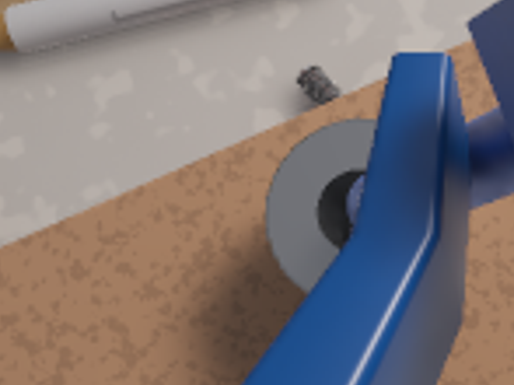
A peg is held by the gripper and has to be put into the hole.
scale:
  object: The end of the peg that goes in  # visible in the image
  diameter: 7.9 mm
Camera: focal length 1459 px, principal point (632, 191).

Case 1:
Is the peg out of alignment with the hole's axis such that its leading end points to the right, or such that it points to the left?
left
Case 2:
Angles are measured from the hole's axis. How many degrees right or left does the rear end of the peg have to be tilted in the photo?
28.7° left.
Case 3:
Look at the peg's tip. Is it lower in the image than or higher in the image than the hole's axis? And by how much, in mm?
0 mm
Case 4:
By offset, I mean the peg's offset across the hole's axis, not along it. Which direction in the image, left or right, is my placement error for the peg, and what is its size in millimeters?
Right, 3 mm
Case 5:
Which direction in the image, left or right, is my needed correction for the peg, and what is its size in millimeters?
Left, 3 mm
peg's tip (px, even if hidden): (378, 207)
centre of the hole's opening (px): (359, 211)
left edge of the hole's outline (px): (316, 211)
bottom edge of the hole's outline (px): (358, 253)
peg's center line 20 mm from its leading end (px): (444, 177)
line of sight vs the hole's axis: 13.5 degrees
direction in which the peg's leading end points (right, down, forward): [-0.48, 0.15, 0.86]
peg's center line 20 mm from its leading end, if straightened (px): (343, 177)
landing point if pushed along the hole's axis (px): (383, 211)
